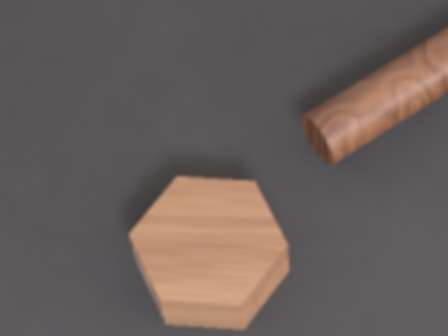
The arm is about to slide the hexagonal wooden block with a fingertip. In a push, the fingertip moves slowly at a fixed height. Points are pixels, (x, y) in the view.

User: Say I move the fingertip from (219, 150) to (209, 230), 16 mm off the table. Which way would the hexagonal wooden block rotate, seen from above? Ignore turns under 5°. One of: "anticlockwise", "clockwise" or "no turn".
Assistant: no turn

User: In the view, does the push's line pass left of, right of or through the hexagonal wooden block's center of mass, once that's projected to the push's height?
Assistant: Through it

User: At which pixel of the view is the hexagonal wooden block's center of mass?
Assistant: (210, 252)

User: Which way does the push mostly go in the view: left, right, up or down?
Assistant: down
